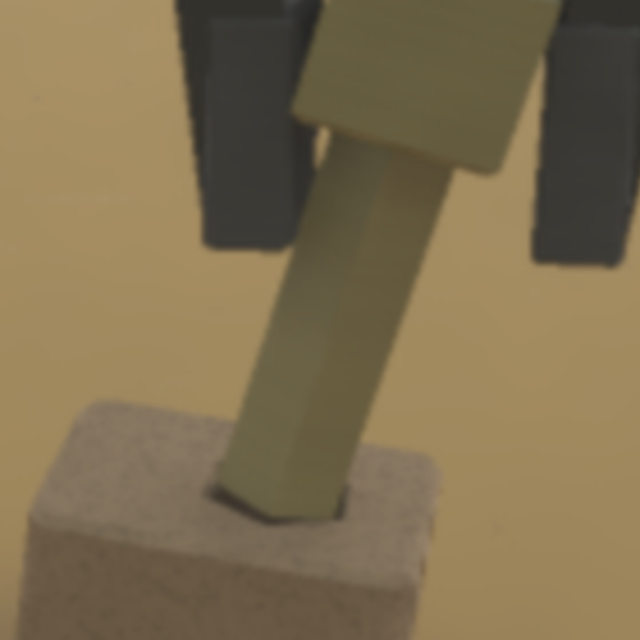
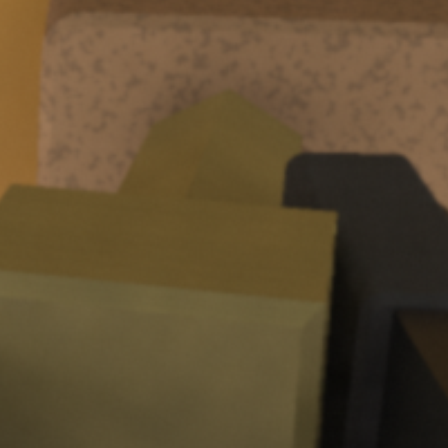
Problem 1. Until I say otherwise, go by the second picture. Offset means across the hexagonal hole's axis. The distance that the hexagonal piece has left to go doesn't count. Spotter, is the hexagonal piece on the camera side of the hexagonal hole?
Yes

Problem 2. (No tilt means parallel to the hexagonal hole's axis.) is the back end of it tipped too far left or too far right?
left
